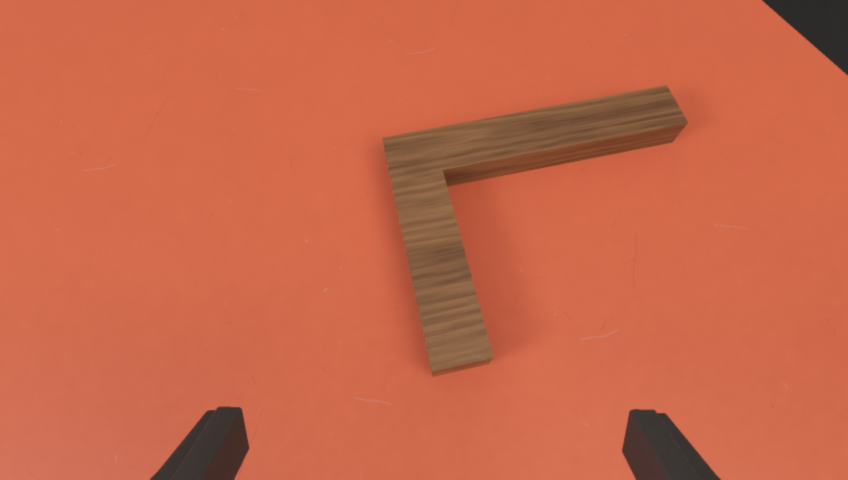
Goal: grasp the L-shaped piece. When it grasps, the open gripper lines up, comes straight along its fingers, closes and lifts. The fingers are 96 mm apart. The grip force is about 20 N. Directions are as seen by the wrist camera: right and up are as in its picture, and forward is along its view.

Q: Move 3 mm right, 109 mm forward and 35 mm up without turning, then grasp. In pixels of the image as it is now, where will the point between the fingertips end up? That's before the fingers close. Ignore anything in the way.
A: (435, 266)

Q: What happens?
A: It's held firmly, and lifts cleanly.
